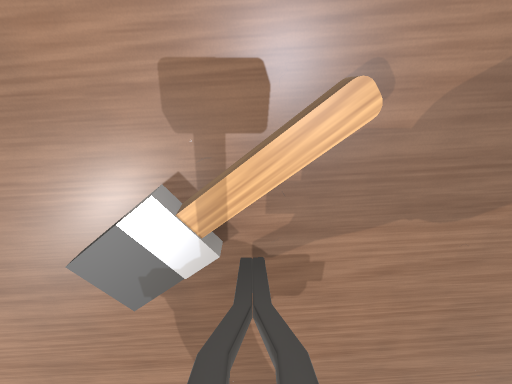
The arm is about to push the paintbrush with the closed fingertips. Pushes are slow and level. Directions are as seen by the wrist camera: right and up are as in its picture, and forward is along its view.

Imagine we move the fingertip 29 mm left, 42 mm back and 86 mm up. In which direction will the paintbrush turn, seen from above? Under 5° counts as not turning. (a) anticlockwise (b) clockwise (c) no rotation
a

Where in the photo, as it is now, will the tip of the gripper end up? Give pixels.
(174, 76)

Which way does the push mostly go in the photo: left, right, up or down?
up

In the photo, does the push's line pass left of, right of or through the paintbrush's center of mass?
Right of it

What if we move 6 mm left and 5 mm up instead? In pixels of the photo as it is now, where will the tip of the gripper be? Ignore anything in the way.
(241, 256)
